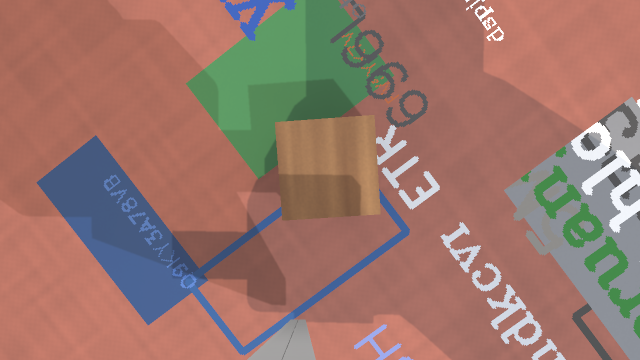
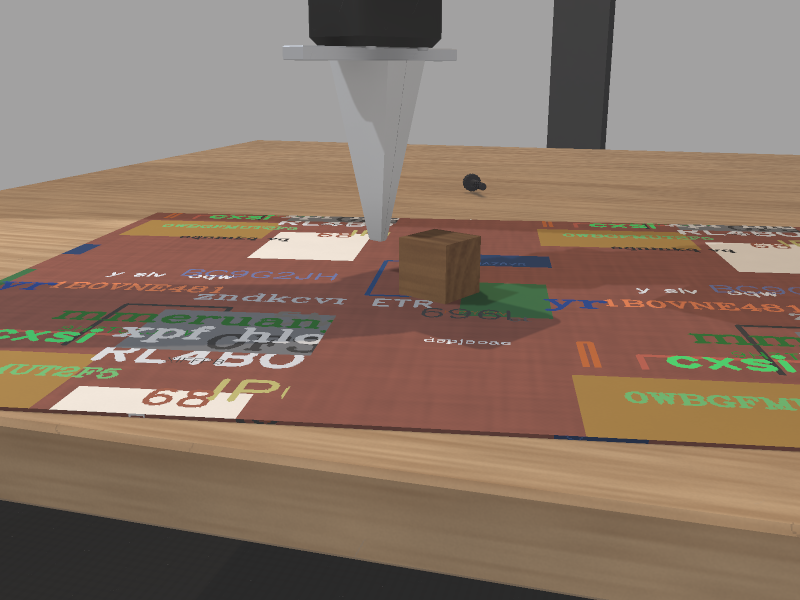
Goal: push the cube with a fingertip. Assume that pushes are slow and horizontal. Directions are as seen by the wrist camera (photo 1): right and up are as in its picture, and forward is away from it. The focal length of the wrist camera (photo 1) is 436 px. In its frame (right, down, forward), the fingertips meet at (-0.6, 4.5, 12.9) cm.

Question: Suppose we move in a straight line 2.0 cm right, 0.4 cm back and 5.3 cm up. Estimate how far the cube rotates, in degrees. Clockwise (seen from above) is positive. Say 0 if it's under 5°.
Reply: -44
